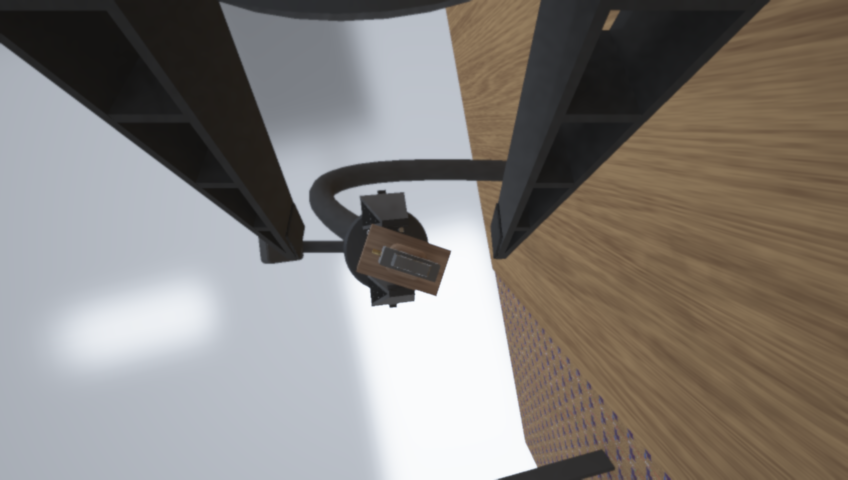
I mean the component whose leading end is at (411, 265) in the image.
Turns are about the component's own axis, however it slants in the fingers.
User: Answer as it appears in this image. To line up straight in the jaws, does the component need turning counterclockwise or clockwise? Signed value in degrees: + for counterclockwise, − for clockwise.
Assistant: +24.1

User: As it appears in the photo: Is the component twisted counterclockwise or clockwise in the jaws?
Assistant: clockwise

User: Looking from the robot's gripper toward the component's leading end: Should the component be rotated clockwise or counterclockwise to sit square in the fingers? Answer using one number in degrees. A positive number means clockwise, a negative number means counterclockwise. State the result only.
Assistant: +24.1

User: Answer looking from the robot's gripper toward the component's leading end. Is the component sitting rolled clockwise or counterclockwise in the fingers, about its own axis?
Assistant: counterclockwise
